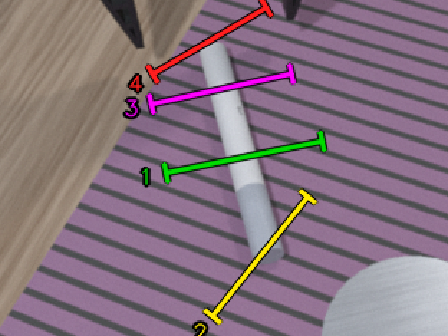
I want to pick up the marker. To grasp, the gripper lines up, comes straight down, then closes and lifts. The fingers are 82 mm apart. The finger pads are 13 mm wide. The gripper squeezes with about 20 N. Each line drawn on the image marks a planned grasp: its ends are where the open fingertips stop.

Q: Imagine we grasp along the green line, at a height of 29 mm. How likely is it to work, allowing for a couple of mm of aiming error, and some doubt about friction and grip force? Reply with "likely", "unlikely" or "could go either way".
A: unlikely
